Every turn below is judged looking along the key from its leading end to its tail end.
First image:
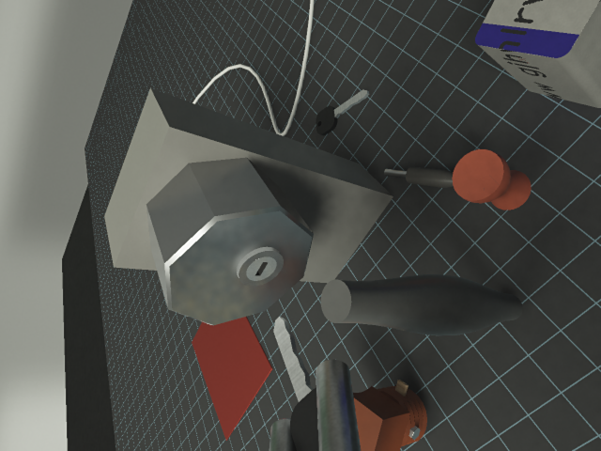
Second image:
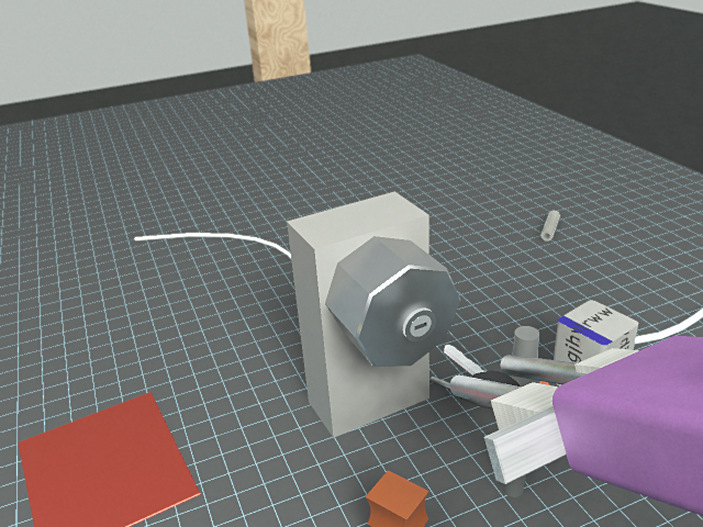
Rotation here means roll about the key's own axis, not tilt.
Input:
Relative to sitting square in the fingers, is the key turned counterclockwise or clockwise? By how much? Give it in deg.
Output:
counterclockwise, 12°
